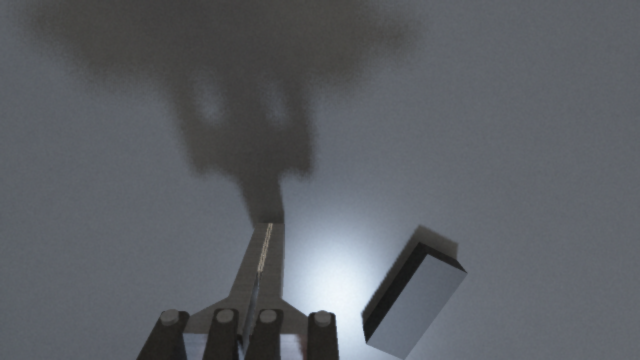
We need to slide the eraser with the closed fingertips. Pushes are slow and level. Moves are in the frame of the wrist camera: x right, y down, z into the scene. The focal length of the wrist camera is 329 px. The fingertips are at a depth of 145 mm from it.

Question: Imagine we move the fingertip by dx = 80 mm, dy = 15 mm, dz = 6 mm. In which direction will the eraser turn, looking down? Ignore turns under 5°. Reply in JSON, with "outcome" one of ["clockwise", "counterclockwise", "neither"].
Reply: {"outcome": "clockwise"}

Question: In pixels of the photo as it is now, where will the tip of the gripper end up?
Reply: [447, 267]

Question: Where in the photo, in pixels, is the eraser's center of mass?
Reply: [411, 301]

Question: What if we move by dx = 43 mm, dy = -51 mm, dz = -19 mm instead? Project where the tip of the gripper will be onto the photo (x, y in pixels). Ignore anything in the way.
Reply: [377, 111]

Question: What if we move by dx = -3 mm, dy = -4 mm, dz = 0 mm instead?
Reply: [263, 228]
